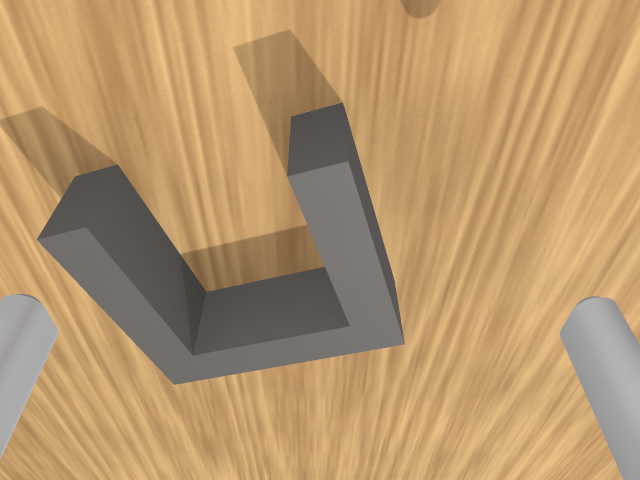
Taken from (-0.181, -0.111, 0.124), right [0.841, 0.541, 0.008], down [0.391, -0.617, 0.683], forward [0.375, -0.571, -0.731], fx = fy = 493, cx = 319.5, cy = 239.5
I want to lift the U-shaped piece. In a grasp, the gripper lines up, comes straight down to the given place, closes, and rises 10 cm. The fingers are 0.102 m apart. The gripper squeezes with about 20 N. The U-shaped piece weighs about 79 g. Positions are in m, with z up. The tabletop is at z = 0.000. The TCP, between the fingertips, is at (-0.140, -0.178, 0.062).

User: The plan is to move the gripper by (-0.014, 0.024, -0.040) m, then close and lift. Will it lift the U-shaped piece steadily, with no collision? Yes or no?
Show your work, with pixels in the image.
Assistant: Open fingertips: (81, 89) and (543, 95)
Their height above the table: 0.022 m
Way in: clear.
Between the pads: nothing. They close 0.007 m to the side of it.
Answer: No
